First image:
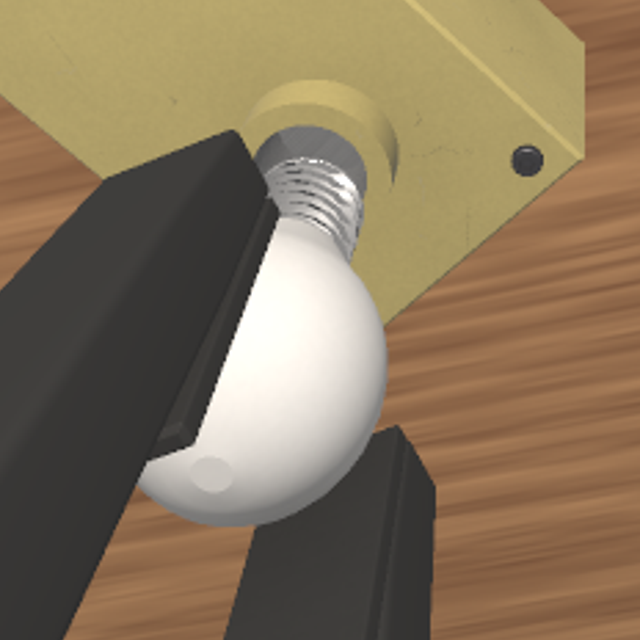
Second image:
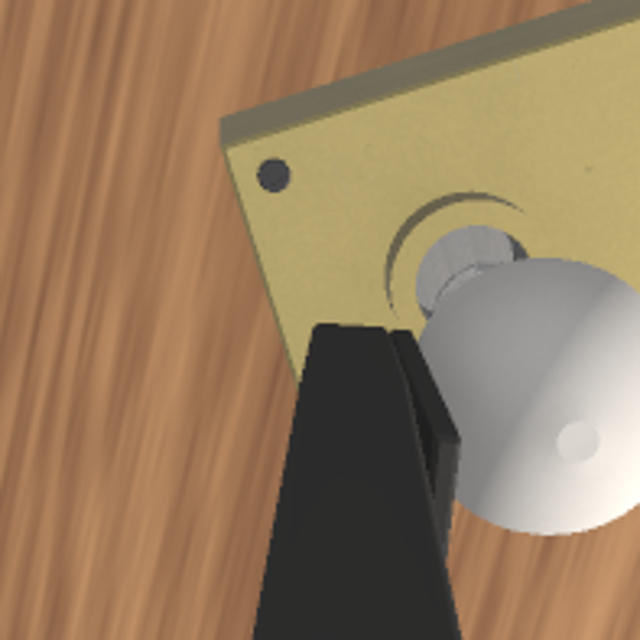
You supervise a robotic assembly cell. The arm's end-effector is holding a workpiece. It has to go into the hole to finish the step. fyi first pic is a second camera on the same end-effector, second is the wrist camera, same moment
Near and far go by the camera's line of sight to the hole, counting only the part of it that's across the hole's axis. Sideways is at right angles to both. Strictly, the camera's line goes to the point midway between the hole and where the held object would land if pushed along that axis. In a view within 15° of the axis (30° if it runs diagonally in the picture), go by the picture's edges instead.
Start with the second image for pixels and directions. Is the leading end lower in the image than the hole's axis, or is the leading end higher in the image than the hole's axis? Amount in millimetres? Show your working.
Leading end at (487, 316), hole at (475, 284)
Gap along the axis ≈ 8.0 mm
Pushed straight in, it lands at (475, 300)
Its miss has a component of 16.0 px down in the image
Scale that way ≈ 7.82 px/mm
Offset = 16.0 / 7.82 = 2.0 mm
Answer: Lower, 2.0 mm

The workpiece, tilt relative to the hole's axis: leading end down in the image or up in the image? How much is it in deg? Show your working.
Leading end at (487, 316)
30 mm back along its center line: (543, 393)
If it were straight, that would be at (541, 386)
The difference has a component of 6.8 px down in the image
At about 9.66 px/mm, that's 6.8 / 9.66 = 0.7 mm
Its rear end leans asin(0.7 / 30) = 1° that way, so its leading end points up in the image
Answer: Up, 1°
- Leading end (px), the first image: (309, 204)
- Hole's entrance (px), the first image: (309, 176)
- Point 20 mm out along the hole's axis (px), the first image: (272, 270)
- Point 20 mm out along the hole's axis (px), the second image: (506, 323)
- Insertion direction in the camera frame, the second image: [-0.03, -0.22, 0.97]
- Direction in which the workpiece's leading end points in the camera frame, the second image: [-0.04, -0.24, 0.97]
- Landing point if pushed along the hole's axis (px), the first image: (322, 170)
